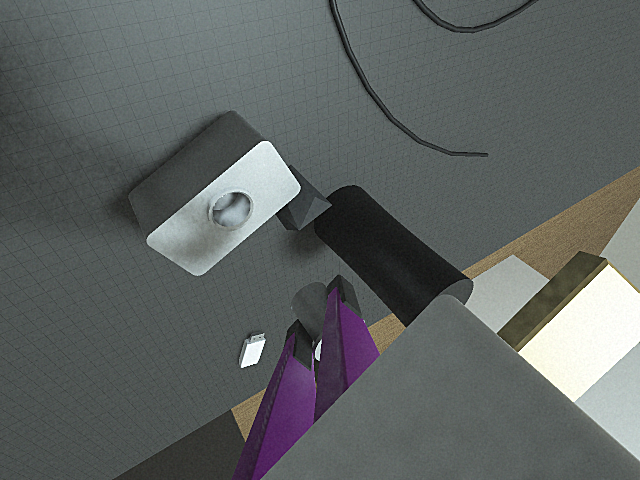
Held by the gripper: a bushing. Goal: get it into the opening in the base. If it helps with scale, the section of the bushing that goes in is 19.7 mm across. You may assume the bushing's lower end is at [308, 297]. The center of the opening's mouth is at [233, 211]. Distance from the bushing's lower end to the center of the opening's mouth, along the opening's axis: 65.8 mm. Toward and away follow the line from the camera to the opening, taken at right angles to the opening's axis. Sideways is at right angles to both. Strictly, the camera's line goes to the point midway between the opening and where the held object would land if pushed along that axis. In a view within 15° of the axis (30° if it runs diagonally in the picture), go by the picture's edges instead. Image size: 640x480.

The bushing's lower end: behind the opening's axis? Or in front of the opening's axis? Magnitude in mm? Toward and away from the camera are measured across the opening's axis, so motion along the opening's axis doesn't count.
15.8 mm behind
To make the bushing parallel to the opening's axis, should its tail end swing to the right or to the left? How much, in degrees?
0 degrees
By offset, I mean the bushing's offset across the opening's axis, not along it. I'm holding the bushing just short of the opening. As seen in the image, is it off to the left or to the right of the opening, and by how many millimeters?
To the right, 4.5 mm
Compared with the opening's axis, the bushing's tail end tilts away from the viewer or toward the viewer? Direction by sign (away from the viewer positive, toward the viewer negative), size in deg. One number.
0
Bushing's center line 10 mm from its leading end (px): [319, 312]
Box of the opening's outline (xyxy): [213, 193, 251, 227]
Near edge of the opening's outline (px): [223, 198]
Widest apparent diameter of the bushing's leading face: 41 px
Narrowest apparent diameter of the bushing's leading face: 22 px
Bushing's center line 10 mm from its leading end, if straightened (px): [319, 312]
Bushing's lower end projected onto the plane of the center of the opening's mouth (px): [252, 223]
